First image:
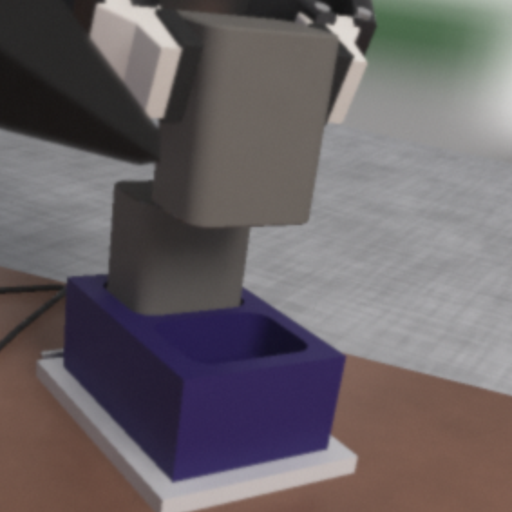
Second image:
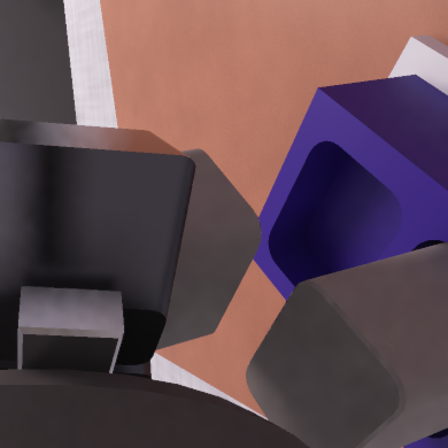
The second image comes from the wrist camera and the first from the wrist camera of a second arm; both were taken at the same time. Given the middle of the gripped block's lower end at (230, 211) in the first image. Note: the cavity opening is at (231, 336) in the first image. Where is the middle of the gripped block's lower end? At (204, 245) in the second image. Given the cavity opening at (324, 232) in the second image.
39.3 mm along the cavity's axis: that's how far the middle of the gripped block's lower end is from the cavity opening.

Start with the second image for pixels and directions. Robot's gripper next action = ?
Shift the gripped block 3.8 mm toward the bottom of the picture and 5.0 mm further from the camera. Then slide it straight in.
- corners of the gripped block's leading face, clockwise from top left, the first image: (147, 198), (261, 196), (313, 224), (193, 229)
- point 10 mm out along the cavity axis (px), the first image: (235, 306)
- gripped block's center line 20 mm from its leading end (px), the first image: (239, 139)
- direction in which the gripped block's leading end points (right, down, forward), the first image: [-0.13, 0.87, 0.47]
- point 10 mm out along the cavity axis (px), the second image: (294, 240)
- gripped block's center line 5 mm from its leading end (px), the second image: (185, 250)
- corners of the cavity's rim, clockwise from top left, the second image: (320, 129), (414, 210), (328, 327), (262, 247)
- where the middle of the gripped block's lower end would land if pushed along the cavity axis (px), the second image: (335, 215)
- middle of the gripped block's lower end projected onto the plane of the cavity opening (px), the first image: (214, 338)

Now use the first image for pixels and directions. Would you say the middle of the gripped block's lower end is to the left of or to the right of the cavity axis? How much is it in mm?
5.2 mm left

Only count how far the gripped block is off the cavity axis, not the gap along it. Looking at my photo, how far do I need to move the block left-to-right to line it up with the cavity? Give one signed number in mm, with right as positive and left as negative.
+5.2 mm
